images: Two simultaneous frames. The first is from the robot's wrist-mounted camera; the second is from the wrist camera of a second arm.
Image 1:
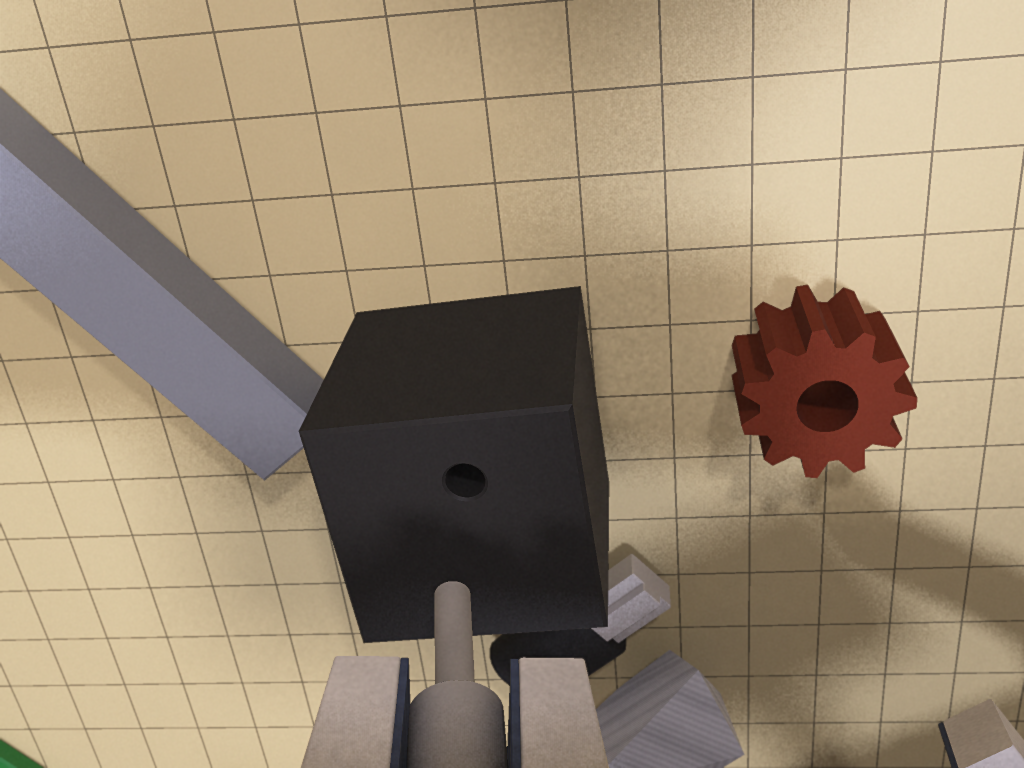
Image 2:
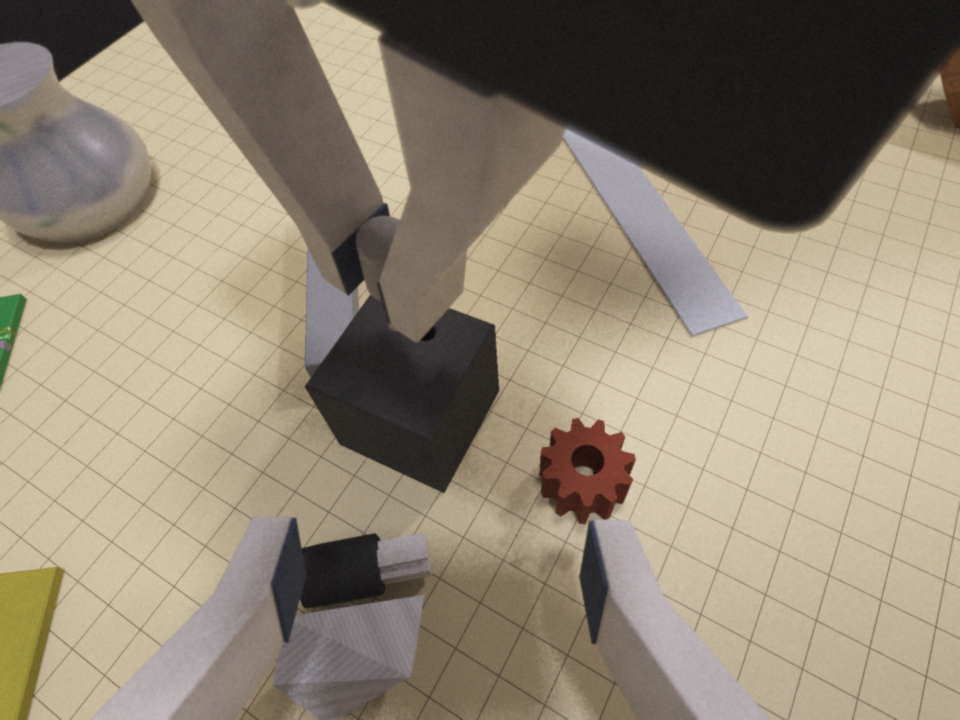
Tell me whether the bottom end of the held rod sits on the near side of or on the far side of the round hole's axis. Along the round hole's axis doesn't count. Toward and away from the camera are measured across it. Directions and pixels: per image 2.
near side
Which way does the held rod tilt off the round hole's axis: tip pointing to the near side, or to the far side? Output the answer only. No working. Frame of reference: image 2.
far side
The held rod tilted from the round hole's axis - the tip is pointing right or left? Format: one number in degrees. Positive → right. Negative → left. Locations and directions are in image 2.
-4
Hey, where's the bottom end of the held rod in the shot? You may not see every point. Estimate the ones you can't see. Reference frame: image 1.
[452, 591]
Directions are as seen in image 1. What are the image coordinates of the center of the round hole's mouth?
[464, 482]
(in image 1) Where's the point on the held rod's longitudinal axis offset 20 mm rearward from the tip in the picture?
[455, 697]
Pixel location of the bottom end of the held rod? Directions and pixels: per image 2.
[397, 324]
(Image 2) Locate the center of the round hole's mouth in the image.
[425, 331]
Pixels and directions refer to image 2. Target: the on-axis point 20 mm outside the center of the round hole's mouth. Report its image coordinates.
[415, 291]
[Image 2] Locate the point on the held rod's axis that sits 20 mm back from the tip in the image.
[391, 287]
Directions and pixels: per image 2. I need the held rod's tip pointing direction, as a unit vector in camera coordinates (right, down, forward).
[-0.03, 0.42, 0.91]
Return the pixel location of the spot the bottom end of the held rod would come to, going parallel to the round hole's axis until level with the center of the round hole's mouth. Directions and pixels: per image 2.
[405, 352]
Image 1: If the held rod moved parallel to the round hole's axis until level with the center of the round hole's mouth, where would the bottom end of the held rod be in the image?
[464, 530]
